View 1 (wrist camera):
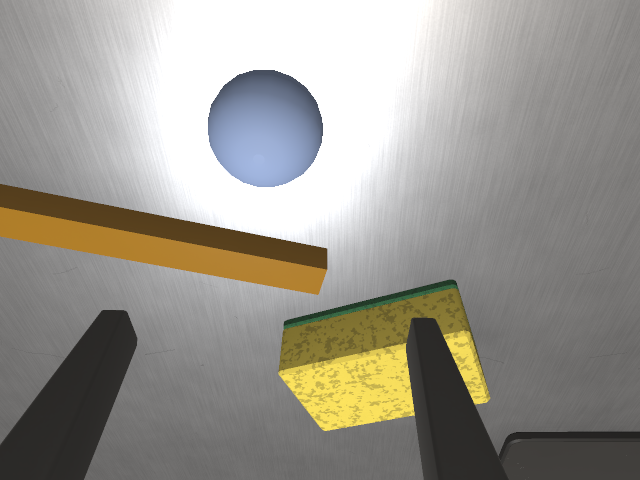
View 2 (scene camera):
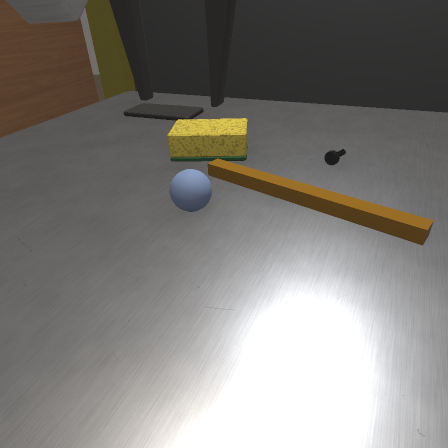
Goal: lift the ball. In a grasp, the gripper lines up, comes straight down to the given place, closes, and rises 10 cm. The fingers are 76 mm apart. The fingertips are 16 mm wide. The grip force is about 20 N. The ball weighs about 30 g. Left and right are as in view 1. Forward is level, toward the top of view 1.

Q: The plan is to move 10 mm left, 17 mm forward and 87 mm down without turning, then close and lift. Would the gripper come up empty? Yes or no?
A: No

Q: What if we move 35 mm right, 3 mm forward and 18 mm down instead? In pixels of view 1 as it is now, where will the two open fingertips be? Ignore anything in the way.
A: (266, 274) and (521, 280)

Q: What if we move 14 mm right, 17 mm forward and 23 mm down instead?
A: (190, 227) and (454, 233)

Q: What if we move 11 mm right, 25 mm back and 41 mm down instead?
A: (213, 283) and (416, 288)

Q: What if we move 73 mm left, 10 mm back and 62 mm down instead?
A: (6, 213) and (199, 217)

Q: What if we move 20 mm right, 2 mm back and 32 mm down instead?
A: (226, 253) and (458, 259)

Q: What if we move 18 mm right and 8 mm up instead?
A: (191, 350) and (482, 358)

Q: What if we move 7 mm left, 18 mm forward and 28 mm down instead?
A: (125, 213) and (382, 219)
